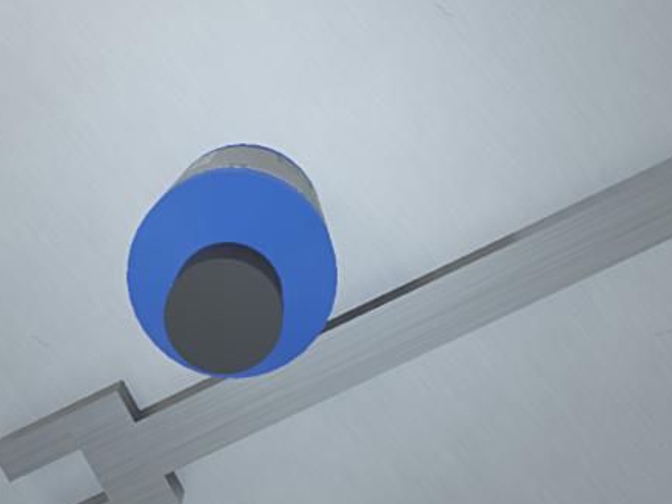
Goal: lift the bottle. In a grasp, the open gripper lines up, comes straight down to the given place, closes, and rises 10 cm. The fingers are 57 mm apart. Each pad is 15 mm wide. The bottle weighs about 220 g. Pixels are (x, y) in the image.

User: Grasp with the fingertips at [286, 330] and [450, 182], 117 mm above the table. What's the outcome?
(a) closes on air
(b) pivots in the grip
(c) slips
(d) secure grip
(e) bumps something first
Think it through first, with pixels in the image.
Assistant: Way in: a finger hits the bottle at [272, 350].
Answer: e
